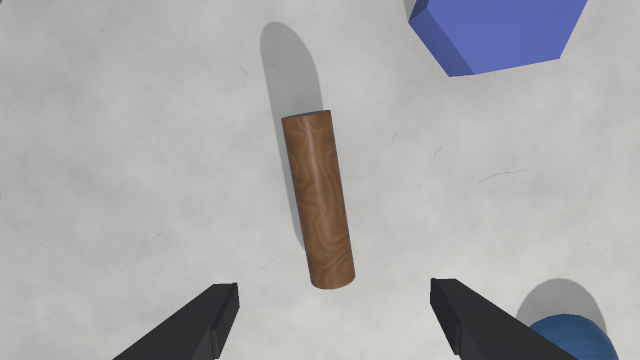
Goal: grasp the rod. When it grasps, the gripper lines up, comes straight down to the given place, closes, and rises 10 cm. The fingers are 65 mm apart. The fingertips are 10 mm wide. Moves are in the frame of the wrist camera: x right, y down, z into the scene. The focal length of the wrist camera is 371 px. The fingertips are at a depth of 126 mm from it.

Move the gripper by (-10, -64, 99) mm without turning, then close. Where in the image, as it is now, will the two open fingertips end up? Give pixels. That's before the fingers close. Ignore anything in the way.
(258, 139) and (365, 135)

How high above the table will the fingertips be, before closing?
18 mm

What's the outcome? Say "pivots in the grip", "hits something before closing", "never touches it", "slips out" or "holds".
holds

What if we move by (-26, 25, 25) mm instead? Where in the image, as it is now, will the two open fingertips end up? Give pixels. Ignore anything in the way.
(190, 335) and (348, 332)

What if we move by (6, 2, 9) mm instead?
(261, 291) and (439, 287)

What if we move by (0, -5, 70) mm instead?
(267, 244) and (390, 241)

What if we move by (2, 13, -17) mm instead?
(231, 357) and (452, 353)
